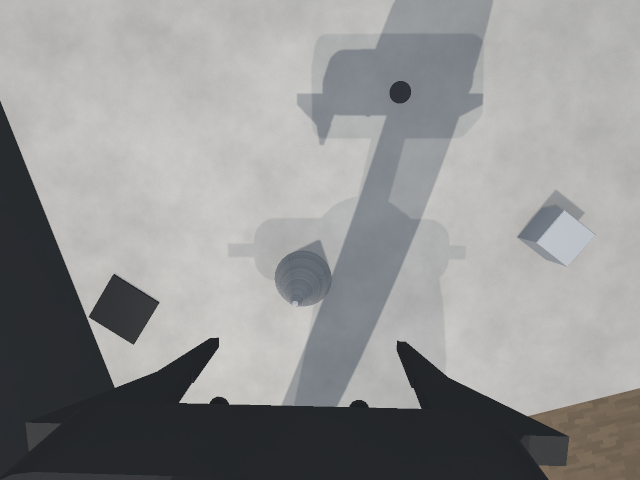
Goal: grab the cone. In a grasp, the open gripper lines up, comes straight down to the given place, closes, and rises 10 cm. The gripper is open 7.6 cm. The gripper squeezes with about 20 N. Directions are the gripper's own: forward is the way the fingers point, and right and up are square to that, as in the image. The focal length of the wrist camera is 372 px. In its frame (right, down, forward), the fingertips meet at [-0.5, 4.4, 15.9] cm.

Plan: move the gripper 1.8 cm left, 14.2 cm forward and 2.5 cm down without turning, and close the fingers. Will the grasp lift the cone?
Yes.

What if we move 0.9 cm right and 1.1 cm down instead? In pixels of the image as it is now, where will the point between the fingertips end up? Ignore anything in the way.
[327, 369]

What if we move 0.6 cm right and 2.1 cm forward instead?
[322, 326]

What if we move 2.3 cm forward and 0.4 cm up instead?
[310, 316]

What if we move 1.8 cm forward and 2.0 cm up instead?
[309, 288]

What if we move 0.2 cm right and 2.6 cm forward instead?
[314, 322]

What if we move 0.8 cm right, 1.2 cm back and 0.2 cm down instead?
[324, 362]

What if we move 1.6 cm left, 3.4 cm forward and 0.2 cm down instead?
[281, 318]
